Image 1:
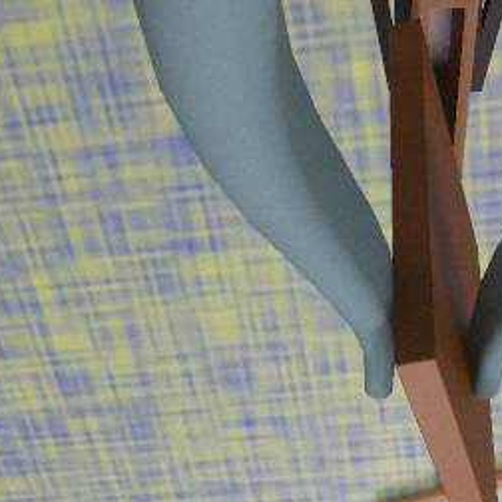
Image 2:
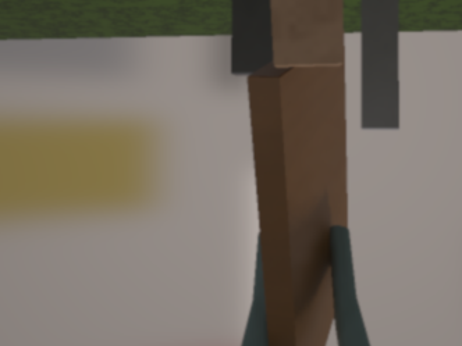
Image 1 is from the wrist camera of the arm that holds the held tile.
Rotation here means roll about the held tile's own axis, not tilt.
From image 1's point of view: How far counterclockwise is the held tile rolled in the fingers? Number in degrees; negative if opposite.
+16
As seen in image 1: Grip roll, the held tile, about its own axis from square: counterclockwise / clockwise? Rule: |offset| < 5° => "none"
Counterclockwise
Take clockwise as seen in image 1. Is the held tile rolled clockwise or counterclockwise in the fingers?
Counterclockwise
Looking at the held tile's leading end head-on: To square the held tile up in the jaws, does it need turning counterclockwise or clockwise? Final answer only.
Counterclockwise
